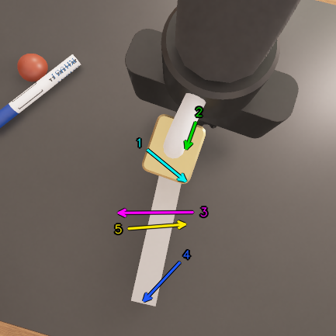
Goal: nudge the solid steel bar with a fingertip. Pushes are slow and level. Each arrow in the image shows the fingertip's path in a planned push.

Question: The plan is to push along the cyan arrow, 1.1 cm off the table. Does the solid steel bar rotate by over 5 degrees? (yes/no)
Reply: yes
